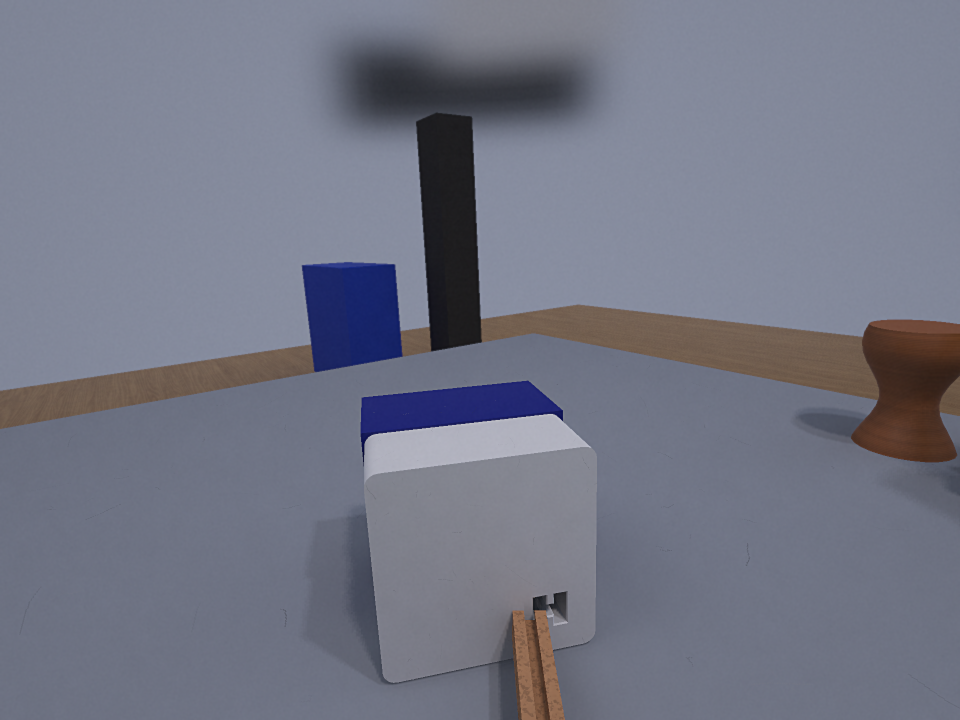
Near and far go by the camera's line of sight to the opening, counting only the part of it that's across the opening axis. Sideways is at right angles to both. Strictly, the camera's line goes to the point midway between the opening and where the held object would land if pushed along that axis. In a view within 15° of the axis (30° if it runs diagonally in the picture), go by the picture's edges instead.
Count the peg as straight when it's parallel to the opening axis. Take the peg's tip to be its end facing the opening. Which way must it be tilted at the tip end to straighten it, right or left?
left
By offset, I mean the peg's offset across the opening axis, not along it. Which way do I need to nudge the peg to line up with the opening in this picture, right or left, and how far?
Right, 6.5 mm
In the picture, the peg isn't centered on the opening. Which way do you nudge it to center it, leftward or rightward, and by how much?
Rightward, 6.5 mm
